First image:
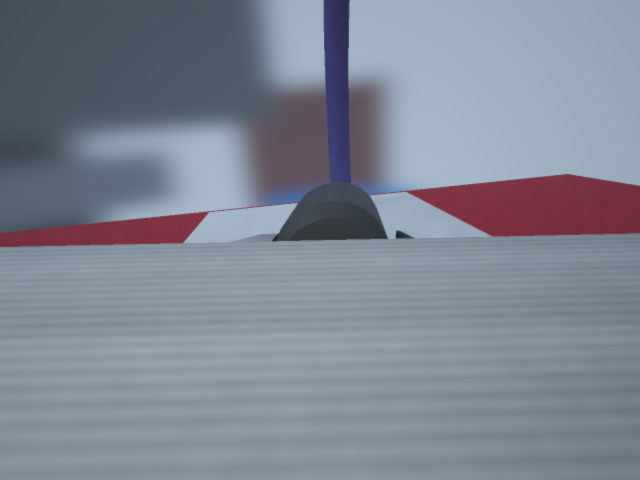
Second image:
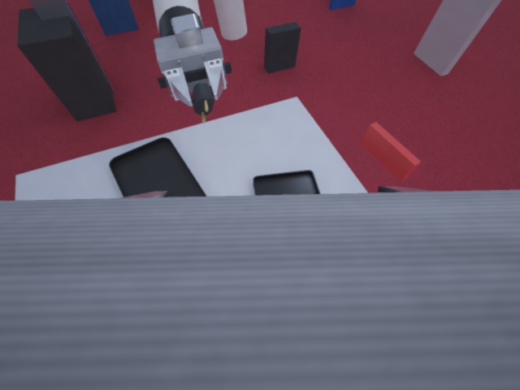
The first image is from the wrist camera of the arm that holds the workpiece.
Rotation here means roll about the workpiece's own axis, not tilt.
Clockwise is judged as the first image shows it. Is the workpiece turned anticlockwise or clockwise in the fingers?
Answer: anticlockwise

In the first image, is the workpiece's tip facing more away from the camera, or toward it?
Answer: away

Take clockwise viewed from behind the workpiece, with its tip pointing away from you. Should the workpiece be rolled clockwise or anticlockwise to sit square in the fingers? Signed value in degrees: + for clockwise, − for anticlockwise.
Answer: +22

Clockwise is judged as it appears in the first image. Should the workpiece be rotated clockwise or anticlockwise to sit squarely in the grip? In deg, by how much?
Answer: clockwise, 22 degrees
